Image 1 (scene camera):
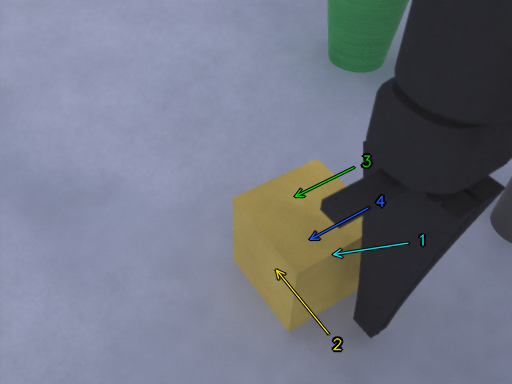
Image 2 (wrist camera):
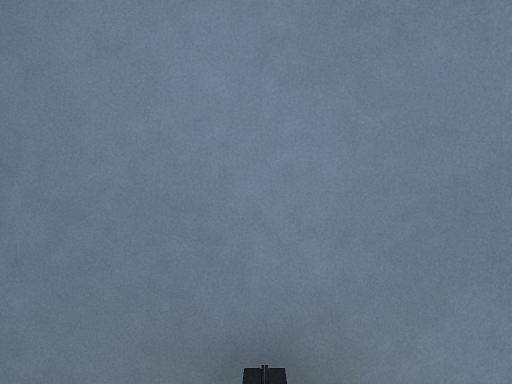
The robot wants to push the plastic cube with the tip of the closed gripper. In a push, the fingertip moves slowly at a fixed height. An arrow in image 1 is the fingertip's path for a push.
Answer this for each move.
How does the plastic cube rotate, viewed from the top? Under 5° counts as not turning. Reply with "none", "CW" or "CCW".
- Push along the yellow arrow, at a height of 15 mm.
CW
